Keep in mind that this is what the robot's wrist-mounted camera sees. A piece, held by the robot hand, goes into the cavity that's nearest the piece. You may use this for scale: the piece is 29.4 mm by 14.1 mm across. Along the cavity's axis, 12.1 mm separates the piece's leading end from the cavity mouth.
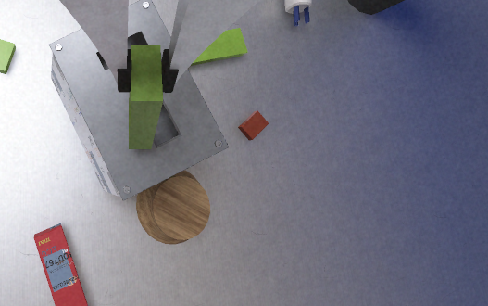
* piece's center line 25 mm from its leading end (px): [141, 112]

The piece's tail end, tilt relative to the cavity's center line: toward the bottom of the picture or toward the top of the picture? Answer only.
up

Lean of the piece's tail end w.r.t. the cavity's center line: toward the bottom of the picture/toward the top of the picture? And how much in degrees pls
up, 19°
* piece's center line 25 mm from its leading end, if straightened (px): [141, 126]
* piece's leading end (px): [139, 127]
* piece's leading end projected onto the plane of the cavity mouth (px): [138, 127]
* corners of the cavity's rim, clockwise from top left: [136, 103], [157, 92], [179, 134], [157, 145]
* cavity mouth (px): [157, 119]
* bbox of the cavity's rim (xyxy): [136, 92, 179, 145]

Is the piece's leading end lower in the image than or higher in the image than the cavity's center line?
lower
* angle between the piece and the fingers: 0°

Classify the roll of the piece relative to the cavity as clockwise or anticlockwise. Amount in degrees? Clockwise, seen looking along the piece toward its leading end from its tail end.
clockwise, 27°

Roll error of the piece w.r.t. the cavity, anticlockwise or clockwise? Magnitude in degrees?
clockwise, 27°
